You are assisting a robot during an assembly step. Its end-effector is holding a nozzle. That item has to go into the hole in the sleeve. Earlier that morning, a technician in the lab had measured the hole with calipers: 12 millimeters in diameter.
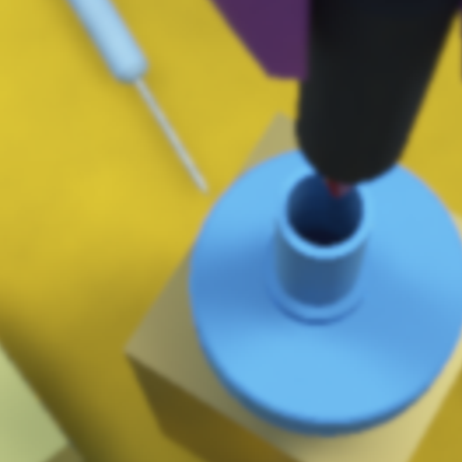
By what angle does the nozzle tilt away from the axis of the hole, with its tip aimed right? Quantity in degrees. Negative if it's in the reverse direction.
-1
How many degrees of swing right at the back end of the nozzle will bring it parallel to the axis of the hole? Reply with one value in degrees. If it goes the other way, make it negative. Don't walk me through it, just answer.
-1
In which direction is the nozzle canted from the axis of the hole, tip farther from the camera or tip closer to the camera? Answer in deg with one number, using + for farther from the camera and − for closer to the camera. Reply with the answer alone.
4
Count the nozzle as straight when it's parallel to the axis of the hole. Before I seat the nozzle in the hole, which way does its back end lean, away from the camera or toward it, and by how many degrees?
Toward the camera, by 4 degrees.
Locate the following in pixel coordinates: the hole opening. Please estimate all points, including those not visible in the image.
(325, 209)
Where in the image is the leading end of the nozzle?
(337, 189)
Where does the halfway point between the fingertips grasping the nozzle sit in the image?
(384, 16)
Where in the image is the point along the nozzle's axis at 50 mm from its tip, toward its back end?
(359, 97)
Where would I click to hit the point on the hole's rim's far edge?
(330, 171)
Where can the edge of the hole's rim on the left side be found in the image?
(285, 203)
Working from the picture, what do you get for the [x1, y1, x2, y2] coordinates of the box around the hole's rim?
[285, 171, 364, 248]
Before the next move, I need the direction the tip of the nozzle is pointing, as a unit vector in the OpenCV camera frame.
[-0.02, 0.30, 0.96]
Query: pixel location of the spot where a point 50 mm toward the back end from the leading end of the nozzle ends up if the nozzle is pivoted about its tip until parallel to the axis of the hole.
(356, 66)
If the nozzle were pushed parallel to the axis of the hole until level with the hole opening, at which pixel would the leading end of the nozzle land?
(334, 209)
